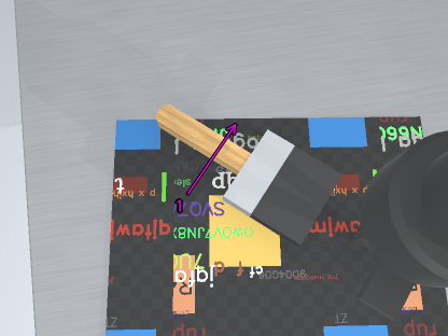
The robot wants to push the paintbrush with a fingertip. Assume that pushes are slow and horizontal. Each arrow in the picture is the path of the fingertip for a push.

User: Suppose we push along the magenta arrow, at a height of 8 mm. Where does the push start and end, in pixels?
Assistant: From (187, 193) to (235, 124)

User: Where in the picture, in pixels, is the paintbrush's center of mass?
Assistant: (256, 172)

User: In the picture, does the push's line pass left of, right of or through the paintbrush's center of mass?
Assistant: Left of it

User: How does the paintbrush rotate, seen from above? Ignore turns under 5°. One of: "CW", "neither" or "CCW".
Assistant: CW
